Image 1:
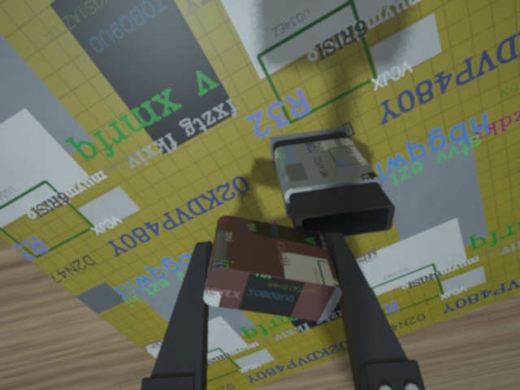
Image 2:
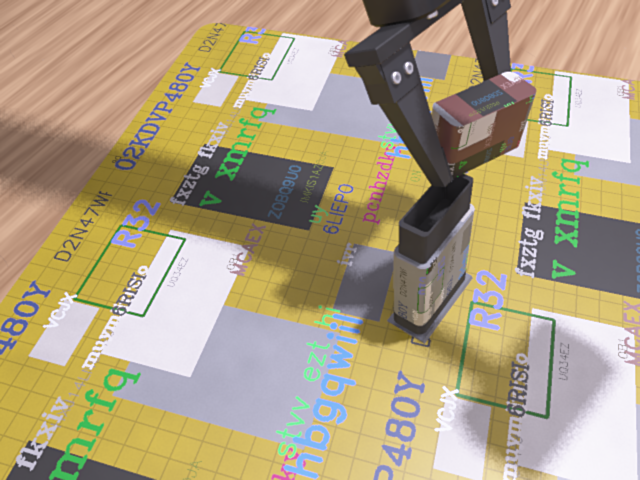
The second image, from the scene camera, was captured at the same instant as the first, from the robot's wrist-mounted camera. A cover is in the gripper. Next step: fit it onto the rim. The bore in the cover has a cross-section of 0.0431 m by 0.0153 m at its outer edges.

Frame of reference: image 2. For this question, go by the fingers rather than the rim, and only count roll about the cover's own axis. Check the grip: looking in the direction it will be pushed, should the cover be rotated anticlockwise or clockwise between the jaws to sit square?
It should be rotated anticlockwise between the jaws.

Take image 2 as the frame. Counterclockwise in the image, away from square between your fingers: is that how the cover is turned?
No

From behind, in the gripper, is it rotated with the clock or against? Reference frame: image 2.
with

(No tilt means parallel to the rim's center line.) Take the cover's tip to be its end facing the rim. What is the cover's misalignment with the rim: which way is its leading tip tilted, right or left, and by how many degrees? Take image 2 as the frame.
Left, 5 degrees

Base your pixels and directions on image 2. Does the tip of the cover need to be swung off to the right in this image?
Yes.

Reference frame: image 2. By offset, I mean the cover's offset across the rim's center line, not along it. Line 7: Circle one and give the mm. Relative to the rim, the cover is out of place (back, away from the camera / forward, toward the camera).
Back, away from the camera, 30.8 mm

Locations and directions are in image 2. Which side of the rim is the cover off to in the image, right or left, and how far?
Right, 13.1 mm

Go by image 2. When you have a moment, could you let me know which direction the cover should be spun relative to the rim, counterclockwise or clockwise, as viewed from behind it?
Counterclockwise

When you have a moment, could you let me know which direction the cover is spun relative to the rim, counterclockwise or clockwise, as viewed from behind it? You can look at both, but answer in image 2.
Clockwise

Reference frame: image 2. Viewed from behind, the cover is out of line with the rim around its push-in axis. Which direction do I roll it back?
Counterclockwise
